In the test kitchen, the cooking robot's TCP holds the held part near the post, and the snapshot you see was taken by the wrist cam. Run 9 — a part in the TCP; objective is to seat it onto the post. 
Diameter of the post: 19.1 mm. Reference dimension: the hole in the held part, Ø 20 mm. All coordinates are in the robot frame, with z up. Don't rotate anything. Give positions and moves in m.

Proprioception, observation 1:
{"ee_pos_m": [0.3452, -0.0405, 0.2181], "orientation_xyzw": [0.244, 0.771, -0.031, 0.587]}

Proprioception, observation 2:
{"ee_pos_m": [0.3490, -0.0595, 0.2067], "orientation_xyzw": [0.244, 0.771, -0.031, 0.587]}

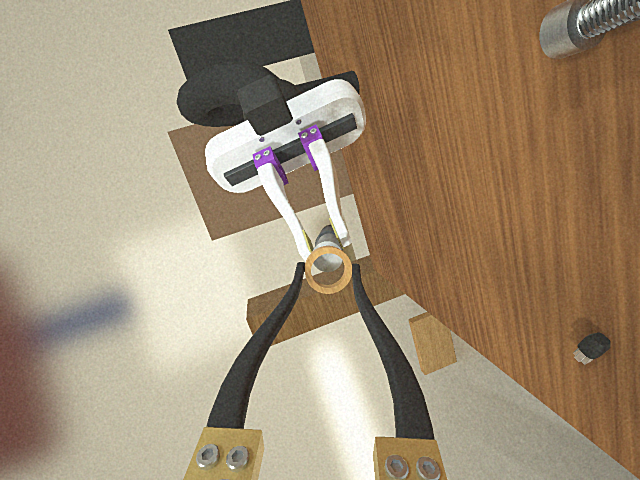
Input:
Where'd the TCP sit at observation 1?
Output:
[0.3452, -0.0405, 0.2181]
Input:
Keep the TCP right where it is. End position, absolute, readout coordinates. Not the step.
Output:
[0.3490, -0.0595, 0.2067]
